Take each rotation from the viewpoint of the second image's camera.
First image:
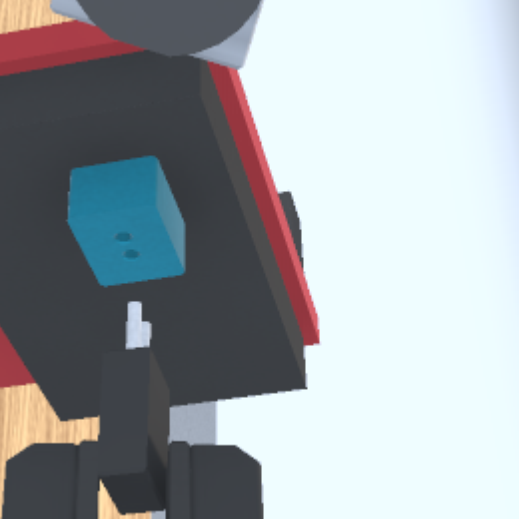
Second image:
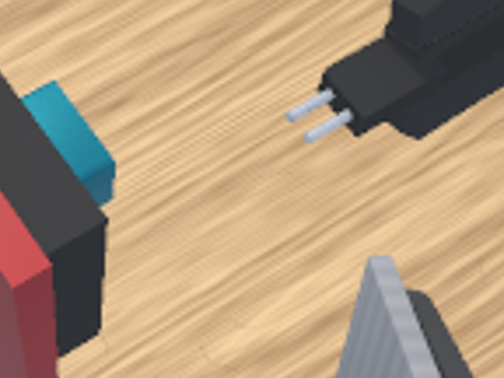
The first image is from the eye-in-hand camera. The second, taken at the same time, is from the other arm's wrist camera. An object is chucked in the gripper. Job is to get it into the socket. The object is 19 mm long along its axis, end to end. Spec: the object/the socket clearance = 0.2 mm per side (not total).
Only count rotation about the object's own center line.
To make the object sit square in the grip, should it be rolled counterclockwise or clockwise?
counterclockwise
